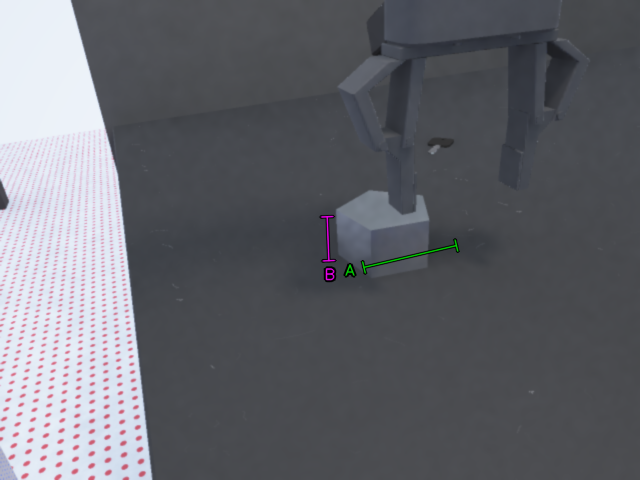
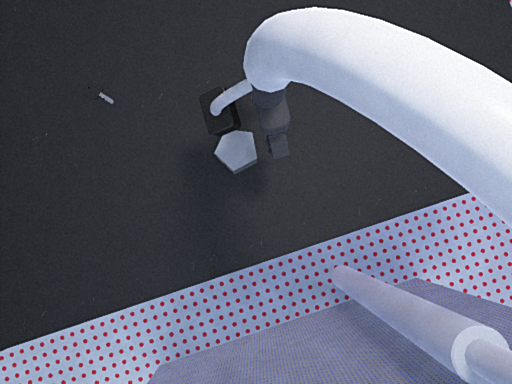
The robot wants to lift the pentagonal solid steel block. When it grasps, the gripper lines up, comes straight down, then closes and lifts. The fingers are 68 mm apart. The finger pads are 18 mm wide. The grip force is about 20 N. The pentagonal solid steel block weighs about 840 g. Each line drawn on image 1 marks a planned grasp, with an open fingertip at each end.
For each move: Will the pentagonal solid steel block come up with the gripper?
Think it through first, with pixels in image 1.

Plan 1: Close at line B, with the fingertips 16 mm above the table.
Open fingertips: (327, 216) and (328, 260)
Way in: clear.
The fingers overlap it by 21 mm from their tips.
They only catch its edge, so the first finger pushes it aside.
Answer: No
